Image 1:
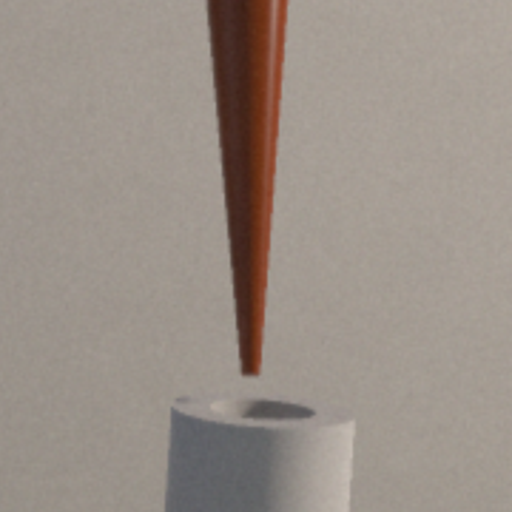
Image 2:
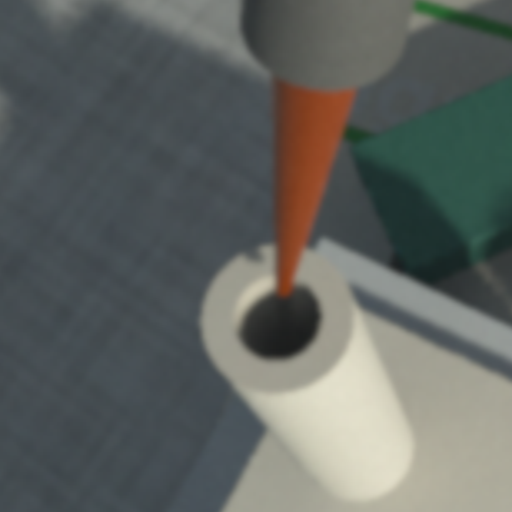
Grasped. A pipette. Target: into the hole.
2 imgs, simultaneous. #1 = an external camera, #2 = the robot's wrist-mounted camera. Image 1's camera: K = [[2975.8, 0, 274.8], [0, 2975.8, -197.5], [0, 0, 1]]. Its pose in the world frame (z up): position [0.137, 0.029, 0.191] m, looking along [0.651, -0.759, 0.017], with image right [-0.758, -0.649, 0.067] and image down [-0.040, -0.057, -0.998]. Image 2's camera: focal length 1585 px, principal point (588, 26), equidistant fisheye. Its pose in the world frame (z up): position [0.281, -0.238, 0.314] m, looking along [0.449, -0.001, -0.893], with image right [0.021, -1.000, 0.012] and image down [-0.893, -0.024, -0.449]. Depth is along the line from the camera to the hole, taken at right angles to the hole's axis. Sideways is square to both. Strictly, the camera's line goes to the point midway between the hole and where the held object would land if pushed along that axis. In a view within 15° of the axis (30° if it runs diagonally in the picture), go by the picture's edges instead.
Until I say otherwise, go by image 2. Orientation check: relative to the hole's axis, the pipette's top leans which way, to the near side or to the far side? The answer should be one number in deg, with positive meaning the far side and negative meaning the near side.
7
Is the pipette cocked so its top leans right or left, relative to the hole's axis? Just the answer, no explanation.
Right
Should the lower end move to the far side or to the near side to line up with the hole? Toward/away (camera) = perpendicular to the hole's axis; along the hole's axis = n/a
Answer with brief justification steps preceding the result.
Image 2: lower end at (282, 289), hole at (277, 318)
Image 1: lower end at (250, 375), hole at (263, 409)
Let g be the gap along the axis, d the offset away from image 2's camera, and s the offset to the right in image 2
s ≈ 2.3 mm
In image 2 it looks 2.6 mm out along the axis: 0.33 g + 0.95 d - 0.02 s = 2.6
In image 1 it looks 3.3 mm out along the axis: 0.98 g + 0.02 d + 0.18 s = 3.3
Solving: g = 2.9 mm, d = 1.8 mm
Answer: Near side
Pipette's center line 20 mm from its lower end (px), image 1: (248, 183)
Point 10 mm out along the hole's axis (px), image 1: (269, 310)
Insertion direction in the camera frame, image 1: [-0.07, 1.00, -0.02]
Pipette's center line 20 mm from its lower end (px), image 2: (297, 189)
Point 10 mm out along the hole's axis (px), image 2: (262, 293)
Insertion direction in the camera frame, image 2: [-0.01, 0.45, 0.89]
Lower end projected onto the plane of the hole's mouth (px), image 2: (287, 296)
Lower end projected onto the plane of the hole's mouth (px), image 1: (248, 404)
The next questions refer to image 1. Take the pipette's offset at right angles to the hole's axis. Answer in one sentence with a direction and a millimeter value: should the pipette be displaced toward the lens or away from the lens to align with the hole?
It should be displaced 2.5 mm toward the lens.
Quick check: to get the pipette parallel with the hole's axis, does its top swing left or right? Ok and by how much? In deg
4° right
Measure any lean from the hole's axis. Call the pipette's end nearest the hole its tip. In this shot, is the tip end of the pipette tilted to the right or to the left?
It's tilted to the right.
